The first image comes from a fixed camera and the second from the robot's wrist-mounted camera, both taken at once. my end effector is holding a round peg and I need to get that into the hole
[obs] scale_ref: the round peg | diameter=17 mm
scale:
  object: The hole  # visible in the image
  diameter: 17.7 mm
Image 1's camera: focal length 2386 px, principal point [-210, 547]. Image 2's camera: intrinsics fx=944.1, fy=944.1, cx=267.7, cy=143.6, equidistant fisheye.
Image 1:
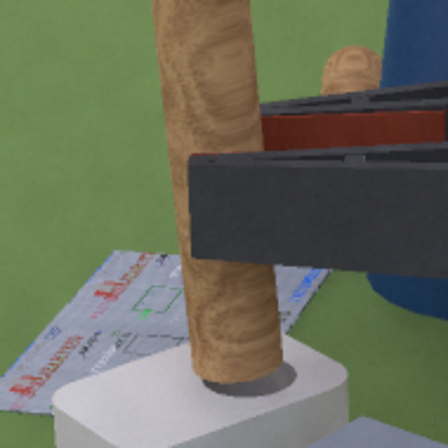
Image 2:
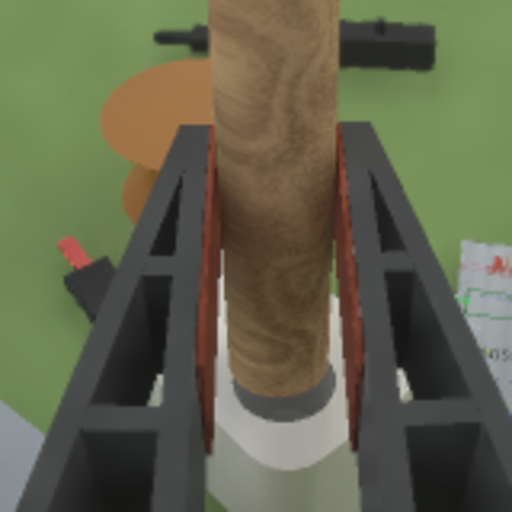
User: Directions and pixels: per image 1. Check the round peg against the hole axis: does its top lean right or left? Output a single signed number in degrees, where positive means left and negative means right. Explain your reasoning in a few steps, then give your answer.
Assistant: Bottom at [237, 362]
50 mm back along its center line: [211, 112]
If it were straight, that would be at [229, 111]
The difference has a component of 17.1 px left
At about 5.67 px/mm, that's 17.1 / 5.67 = 3.0 mm
Its top leans asin(3.0 / 50) = 3° that way, so its bottom points right
So: 3

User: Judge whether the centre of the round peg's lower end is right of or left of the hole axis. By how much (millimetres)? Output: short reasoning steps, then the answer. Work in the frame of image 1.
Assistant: Bottom at [237, 362], hole at [249, 376]
Gap along the axis ≈ 3.3 mm
Pushed straight in, it lands at [238, 378]
Its miss has a component of 10.9 px left
Scale that way ≈ 5.36 px/mm
Offset = 10.9 / 5.36 = 2.0 mm
So: 2.0 mm left

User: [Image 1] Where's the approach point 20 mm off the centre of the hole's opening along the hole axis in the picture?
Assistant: [246, 279]

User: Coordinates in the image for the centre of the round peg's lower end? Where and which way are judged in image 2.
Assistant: [278, 359]

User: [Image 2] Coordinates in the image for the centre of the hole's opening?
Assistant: [284, 380]

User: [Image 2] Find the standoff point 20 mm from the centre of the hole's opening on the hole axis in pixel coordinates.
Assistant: [283, 302]

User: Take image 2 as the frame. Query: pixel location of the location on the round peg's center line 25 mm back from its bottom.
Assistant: [277, 249]

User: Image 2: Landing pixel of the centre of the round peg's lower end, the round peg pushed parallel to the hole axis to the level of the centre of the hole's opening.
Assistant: [278, 371]
